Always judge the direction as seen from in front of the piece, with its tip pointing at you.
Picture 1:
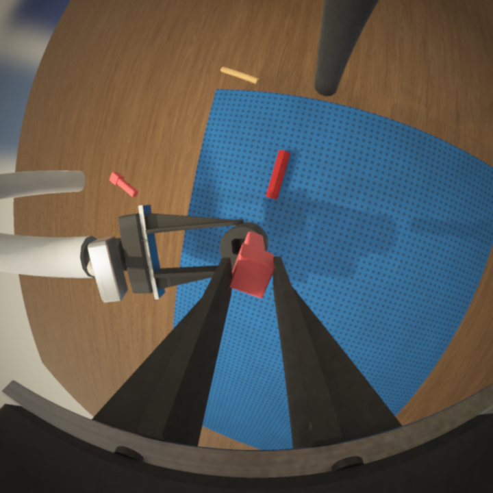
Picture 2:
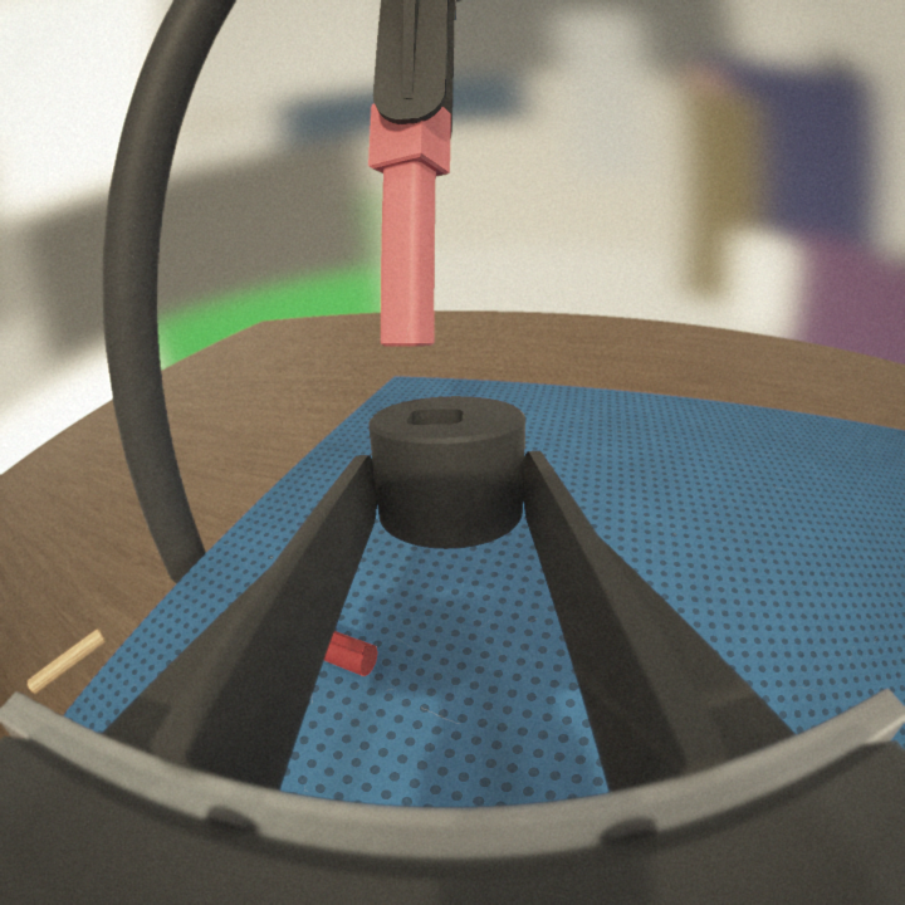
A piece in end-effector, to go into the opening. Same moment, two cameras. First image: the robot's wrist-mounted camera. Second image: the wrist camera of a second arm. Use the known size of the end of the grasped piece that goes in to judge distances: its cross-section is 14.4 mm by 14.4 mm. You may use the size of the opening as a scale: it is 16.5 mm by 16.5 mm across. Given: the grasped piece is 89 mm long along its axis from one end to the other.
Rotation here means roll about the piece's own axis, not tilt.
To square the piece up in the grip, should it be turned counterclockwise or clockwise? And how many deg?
clockwise, 22°
